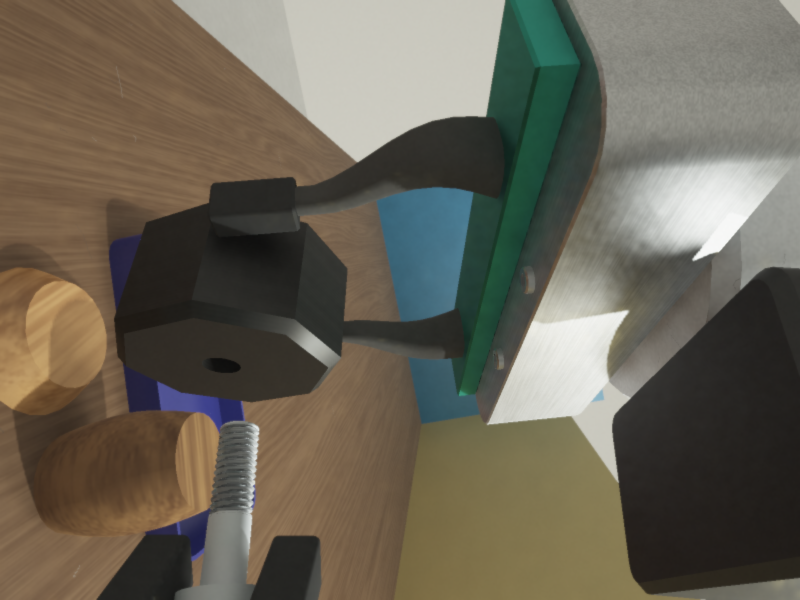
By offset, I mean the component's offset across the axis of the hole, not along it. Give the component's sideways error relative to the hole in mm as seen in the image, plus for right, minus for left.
+4.9 mm

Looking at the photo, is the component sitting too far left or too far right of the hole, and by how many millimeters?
Too far right, 4.9 mm

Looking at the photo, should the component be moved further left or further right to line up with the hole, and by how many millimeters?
Further left, 4.9 mm

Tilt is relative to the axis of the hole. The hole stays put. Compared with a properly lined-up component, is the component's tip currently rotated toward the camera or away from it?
The tip is rotated 7° away from the camera.

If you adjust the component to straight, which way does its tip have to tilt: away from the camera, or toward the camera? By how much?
Toward the camera, 7 degrees

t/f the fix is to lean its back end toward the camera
false

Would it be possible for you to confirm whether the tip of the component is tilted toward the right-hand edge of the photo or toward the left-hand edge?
It is tilted toward the left-hand edge.

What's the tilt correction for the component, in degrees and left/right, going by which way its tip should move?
3° right

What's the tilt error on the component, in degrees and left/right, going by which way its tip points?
3° left

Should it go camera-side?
No.

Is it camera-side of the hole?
Yes.

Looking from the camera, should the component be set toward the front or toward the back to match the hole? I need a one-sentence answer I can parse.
It should be set toward the back.
